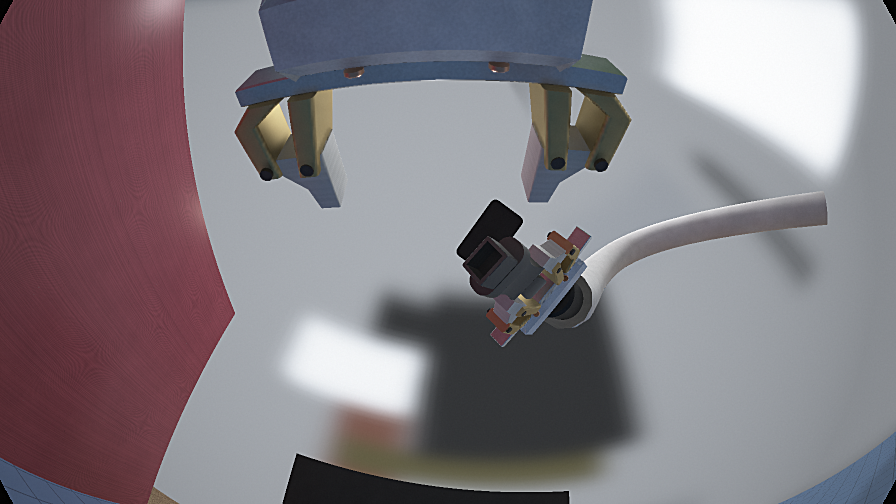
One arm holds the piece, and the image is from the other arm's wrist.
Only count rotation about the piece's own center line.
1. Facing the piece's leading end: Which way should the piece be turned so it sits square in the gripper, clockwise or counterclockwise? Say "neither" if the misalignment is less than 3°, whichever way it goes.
Counterclockwise
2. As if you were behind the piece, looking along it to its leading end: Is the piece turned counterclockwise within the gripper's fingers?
Yes
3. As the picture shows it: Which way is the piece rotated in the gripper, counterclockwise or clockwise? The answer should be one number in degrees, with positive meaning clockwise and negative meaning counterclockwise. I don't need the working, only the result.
+5
